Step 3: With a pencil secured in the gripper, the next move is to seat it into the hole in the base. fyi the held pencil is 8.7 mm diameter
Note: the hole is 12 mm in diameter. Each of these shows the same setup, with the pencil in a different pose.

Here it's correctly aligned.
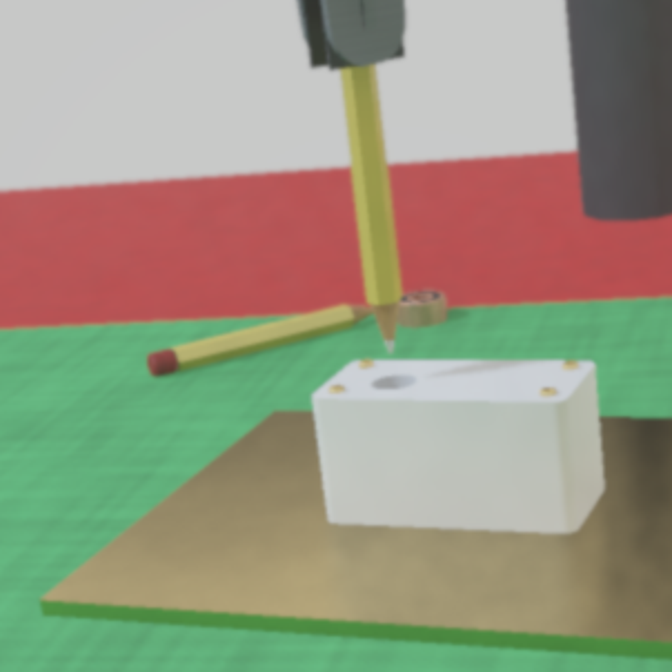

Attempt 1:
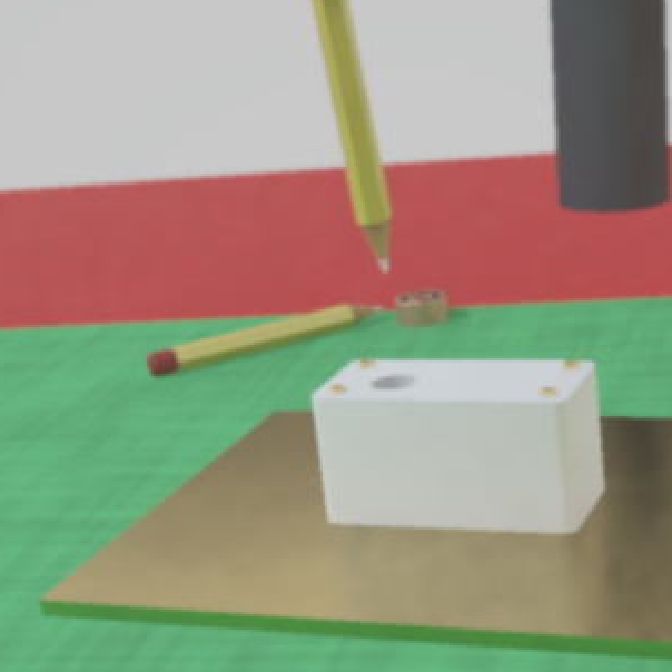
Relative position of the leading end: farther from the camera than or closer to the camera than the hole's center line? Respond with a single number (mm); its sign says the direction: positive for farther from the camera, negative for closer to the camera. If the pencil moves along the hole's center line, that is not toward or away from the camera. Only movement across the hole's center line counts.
4.2
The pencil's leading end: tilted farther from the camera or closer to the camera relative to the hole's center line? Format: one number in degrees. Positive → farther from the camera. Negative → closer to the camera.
3.0
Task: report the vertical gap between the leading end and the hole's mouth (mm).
27.5

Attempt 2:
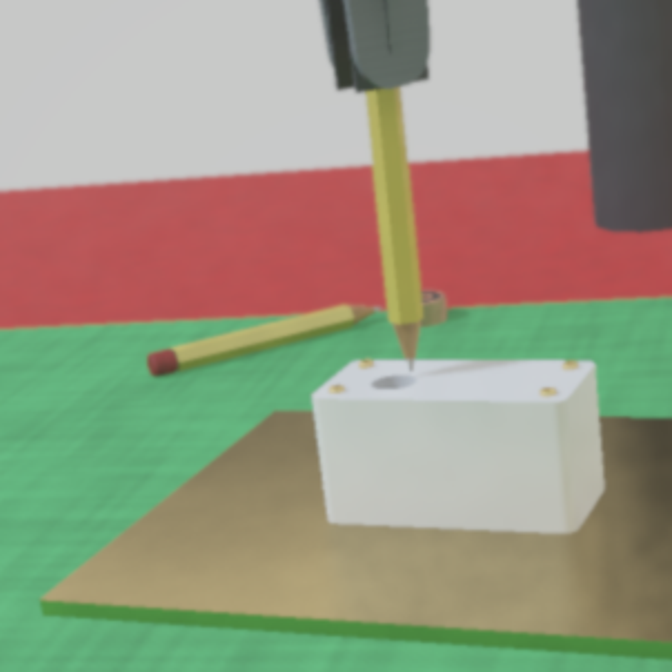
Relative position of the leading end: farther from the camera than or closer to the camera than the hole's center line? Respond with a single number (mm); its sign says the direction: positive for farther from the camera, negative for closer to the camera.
2.9
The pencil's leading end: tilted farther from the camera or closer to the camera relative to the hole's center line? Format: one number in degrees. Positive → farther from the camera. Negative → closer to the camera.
-0.2
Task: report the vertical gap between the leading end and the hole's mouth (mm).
1.5

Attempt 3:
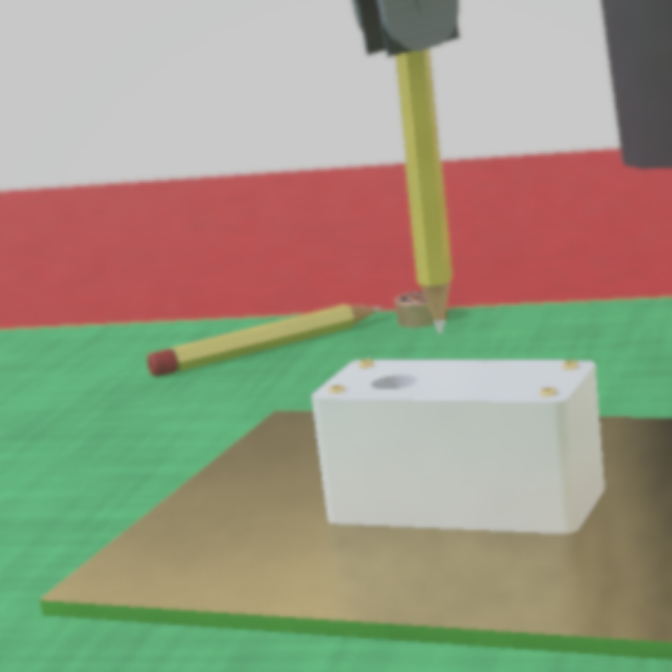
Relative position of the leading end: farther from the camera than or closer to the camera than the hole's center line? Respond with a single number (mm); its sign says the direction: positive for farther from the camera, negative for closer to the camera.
7.2
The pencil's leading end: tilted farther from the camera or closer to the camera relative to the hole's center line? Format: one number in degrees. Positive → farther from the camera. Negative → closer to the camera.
2.0
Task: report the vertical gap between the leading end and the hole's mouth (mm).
9.6

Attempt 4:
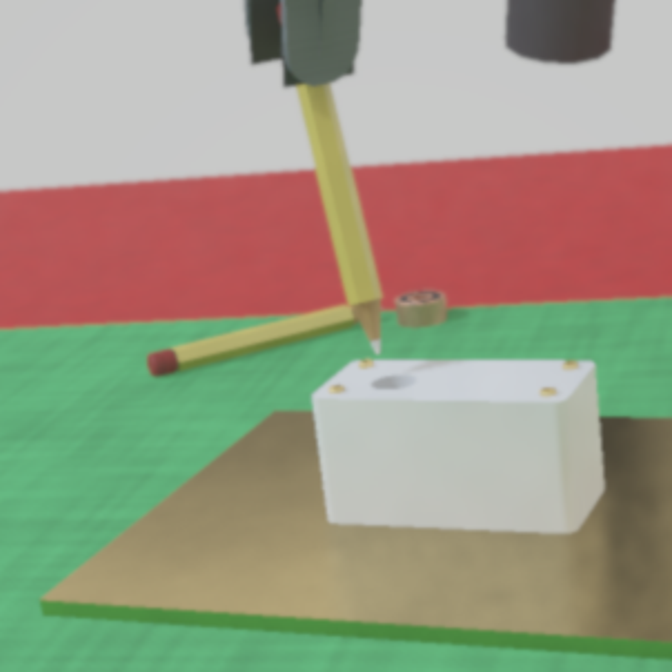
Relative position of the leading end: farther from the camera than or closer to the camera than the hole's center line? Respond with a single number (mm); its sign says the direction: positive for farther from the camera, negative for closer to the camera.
6.1
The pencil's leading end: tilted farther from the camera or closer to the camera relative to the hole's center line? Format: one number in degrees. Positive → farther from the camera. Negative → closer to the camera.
-15.0
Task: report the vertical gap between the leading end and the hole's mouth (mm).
6.1

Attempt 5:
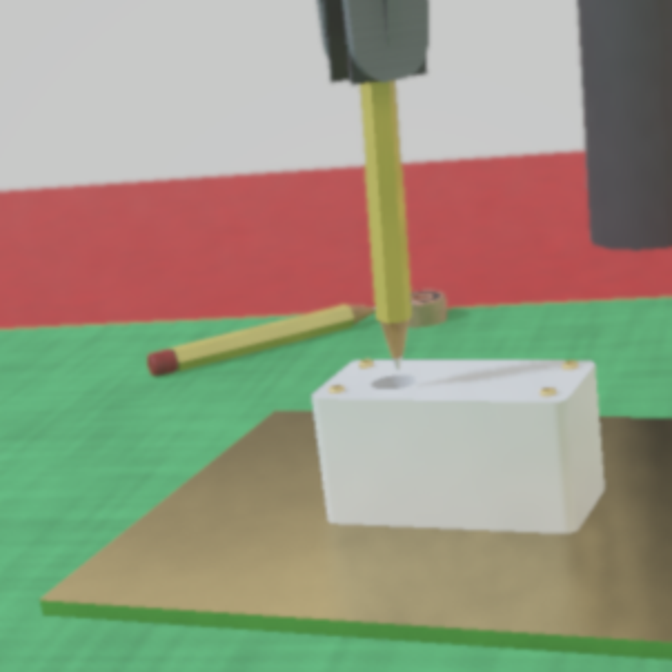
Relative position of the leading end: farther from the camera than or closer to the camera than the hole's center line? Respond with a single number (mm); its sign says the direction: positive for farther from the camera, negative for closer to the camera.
-5.8
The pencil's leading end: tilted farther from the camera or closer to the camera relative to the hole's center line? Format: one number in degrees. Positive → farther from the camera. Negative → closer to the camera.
1.7
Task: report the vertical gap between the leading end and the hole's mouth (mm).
4.8

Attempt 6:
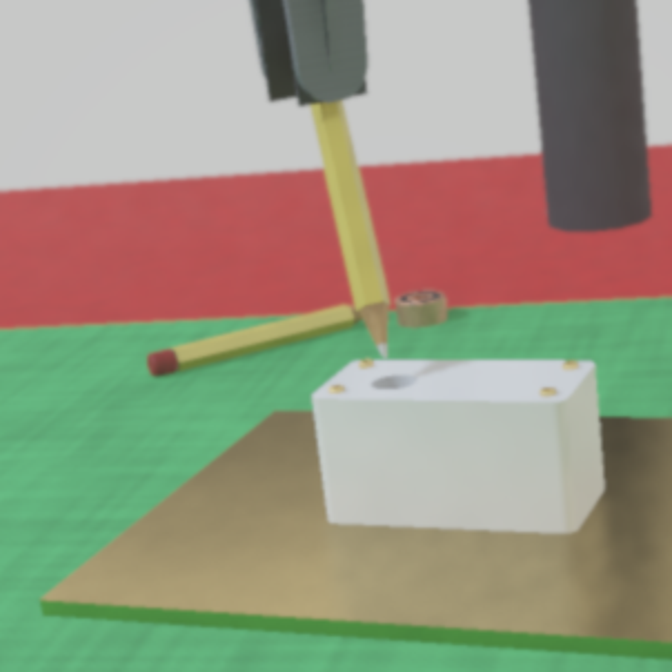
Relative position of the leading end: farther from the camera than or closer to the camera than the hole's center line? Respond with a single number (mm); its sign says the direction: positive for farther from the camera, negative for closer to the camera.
0.6
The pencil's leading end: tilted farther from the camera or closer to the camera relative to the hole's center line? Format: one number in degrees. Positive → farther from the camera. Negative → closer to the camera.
-32.3
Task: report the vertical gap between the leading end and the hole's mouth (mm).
6.3
